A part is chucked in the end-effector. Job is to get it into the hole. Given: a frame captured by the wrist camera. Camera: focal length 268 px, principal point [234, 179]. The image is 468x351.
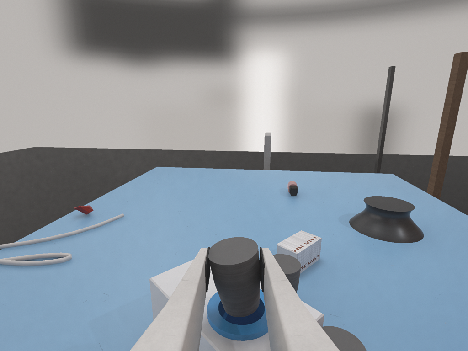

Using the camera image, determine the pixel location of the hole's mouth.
[241, 306]
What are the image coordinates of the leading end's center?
[241, 303]
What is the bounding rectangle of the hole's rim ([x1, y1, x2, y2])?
[218, 291, 264, 325]
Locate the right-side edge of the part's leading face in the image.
[259, 301]
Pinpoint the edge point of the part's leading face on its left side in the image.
[223, 304]
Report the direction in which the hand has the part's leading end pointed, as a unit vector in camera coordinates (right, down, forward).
[0.14, 0.95, 0.28]
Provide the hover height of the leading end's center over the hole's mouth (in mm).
1.6
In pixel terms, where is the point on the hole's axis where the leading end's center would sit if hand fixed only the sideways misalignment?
[241, 304]
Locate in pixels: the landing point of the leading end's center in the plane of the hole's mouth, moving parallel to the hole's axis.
[241, 305]
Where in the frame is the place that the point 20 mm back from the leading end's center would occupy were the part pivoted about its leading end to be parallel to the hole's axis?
[241, 273]
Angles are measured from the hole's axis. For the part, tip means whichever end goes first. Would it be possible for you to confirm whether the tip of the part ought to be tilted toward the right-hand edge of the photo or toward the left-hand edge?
It ought to be tilted toward the left-hand edge.
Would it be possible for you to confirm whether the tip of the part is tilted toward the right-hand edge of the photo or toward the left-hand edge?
It is tilted toward the right-hand edge.
